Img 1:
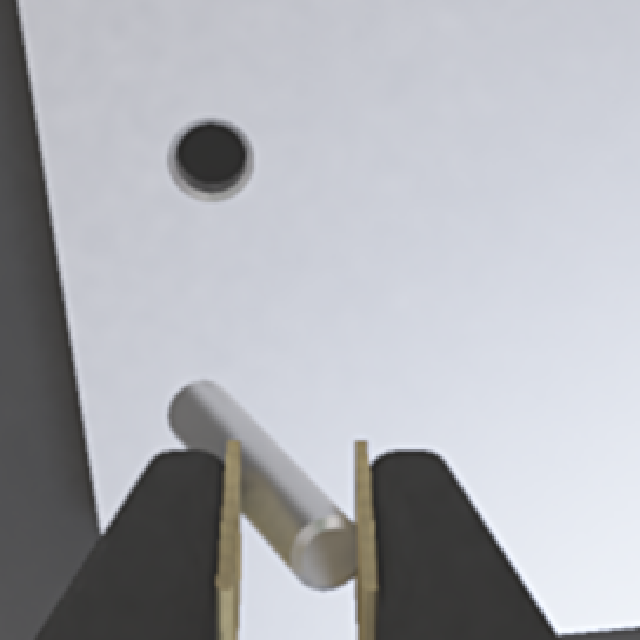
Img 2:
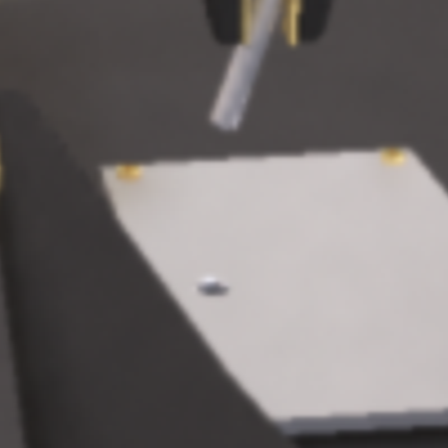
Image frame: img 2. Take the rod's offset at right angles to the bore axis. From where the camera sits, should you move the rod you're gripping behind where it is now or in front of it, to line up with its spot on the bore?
Behind
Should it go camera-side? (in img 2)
No.
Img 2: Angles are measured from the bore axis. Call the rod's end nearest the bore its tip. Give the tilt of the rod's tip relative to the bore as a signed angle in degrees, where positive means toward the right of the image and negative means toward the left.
-17°
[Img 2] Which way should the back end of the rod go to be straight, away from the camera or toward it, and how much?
Toward the camera, 6 degrees.
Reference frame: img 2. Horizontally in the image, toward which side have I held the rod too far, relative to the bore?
The right.
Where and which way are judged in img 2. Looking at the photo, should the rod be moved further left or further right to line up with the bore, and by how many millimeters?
Further left, 0.9 mm
